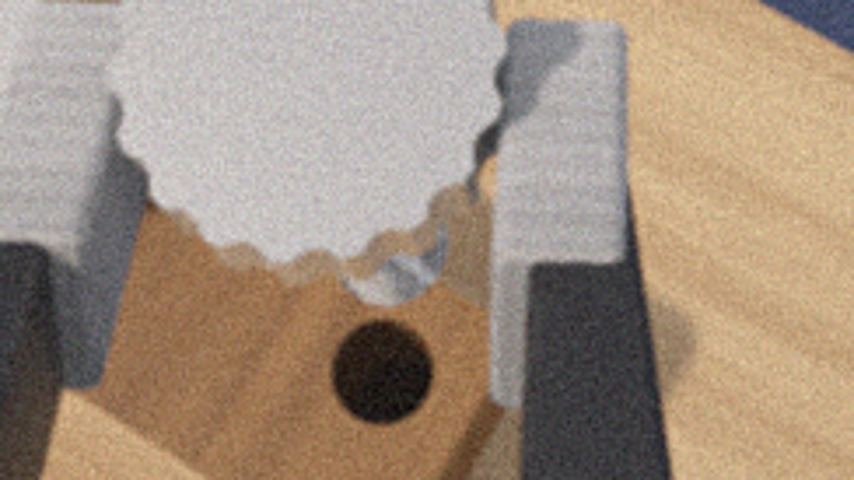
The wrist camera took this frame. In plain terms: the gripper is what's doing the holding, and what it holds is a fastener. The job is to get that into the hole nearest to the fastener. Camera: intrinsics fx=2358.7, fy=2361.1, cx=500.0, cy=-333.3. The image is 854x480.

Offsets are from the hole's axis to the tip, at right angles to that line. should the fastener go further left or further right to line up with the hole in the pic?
further left
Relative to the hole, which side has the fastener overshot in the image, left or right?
Right
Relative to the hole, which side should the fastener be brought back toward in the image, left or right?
Left
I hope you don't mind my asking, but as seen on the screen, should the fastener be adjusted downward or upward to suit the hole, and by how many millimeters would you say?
Downward, 2.7 mm
